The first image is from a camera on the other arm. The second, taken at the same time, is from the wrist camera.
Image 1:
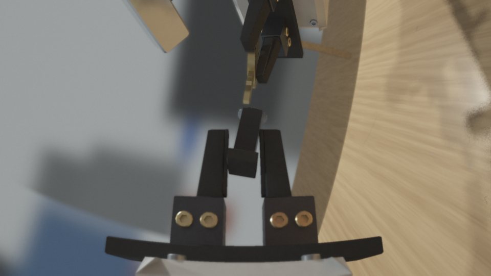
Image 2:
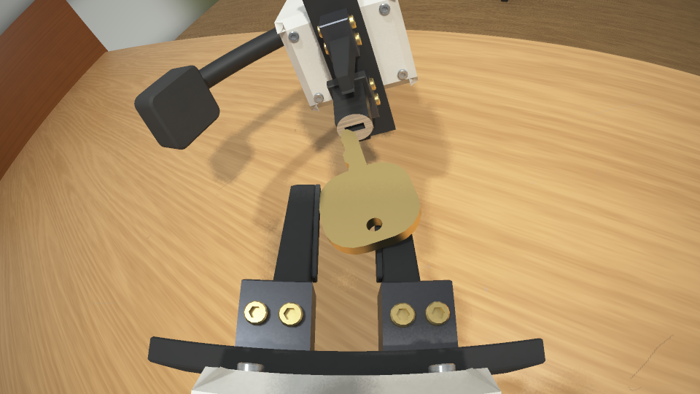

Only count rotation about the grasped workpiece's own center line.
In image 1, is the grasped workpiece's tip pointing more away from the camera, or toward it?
Toward
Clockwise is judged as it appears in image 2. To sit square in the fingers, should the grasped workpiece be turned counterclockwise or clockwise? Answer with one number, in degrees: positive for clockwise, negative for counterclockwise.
15
